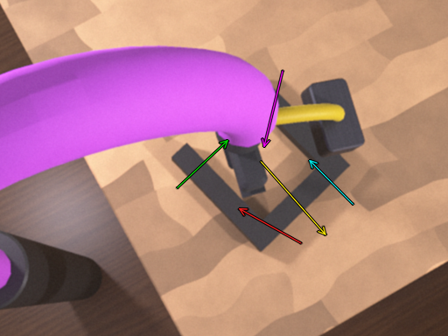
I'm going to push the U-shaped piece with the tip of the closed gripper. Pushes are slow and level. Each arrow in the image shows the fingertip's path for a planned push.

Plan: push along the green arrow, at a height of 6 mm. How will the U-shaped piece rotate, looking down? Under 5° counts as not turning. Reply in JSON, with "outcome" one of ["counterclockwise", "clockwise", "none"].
{"outcome": "clockwise"}
